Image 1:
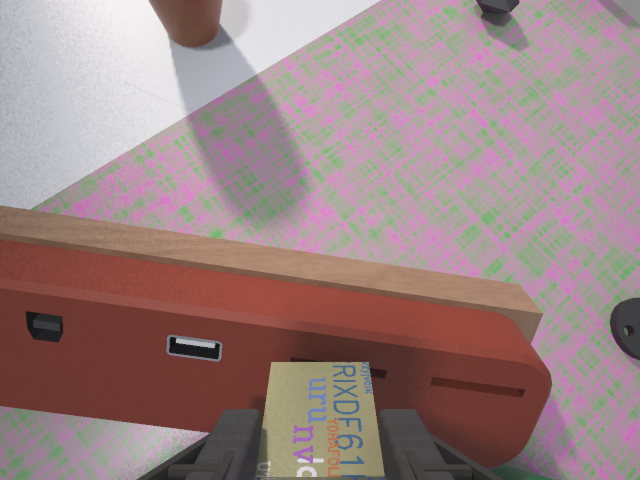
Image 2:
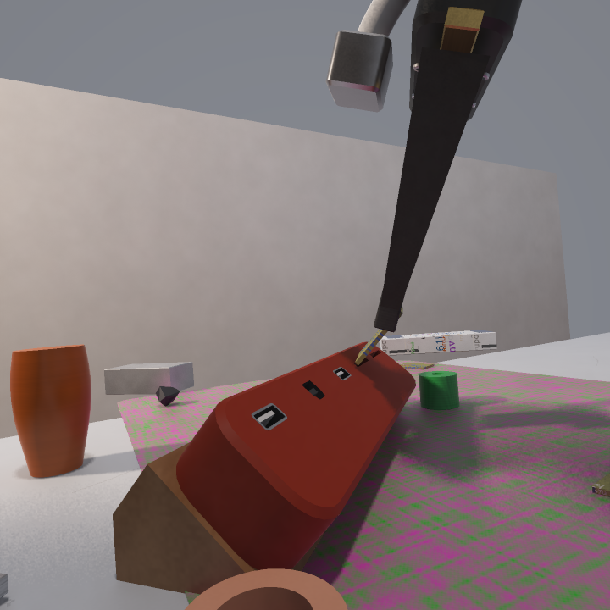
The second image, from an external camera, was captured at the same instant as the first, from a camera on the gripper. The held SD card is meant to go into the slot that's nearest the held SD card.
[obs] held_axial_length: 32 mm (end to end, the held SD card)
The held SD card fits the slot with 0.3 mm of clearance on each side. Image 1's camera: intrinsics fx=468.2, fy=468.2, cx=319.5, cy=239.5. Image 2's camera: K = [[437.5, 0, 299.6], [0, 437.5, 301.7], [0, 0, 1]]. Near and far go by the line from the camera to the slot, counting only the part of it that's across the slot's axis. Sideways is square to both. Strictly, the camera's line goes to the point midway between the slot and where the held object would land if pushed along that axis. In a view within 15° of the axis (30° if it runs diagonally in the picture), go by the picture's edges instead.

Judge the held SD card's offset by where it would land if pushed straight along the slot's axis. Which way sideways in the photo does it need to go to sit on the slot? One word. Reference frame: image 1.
right
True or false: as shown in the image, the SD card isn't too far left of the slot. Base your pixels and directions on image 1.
False
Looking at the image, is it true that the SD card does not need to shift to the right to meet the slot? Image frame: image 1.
No
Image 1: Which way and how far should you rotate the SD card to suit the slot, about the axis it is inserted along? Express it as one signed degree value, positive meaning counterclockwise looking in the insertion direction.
-9.3°
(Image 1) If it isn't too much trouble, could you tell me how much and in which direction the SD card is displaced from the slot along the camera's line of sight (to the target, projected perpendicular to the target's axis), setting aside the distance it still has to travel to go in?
2.5 mm toward the camera
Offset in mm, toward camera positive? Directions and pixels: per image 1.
2.5 mm
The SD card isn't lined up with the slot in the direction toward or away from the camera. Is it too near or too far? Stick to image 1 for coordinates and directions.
Too near
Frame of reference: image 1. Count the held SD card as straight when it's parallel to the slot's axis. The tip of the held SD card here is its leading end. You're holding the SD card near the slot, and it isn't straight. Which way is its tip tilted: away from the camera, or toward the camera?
toward
